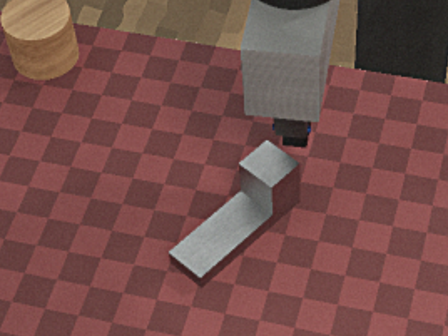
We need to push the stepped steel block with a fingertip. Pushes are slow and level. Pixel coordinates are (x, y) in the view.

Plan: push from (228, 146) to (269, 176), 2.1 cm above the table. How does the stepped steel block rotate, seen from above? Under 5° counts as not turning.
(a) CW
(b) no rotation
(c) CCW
a
